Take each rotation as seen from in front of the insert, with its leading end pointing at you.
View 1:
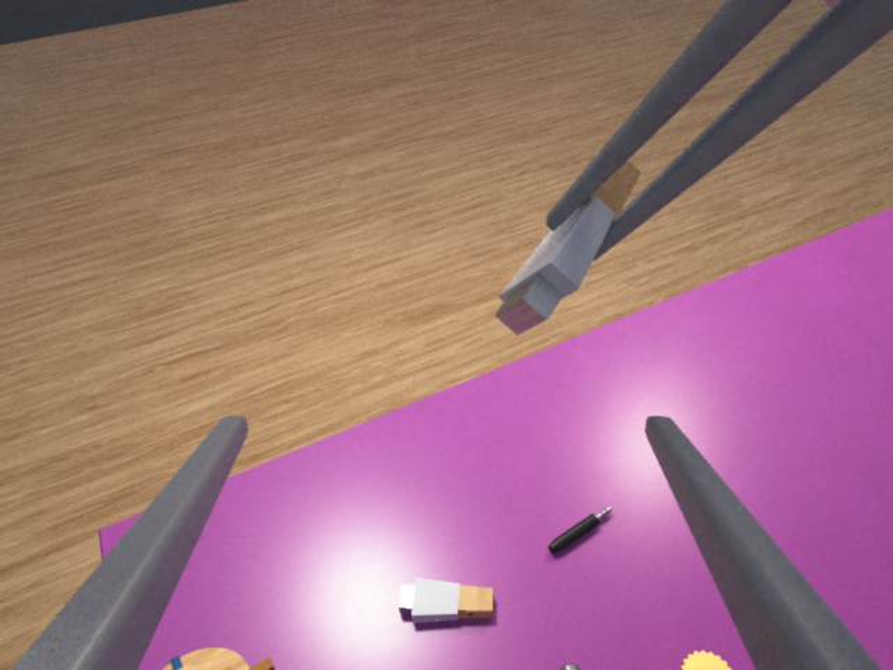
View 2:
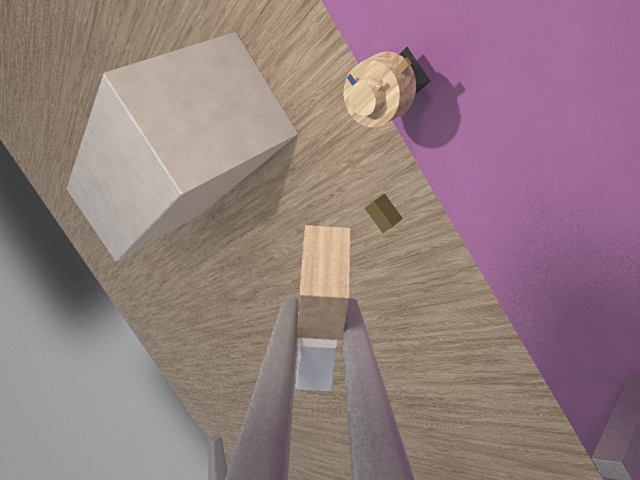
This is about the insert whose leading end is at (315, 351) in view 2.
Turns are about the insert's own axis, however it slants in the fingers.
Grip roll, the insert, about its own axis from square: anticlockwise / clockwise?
Anticlockwise

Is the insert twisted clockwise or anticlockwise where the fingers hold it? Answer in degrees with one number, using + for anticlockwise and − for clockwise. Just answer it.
3
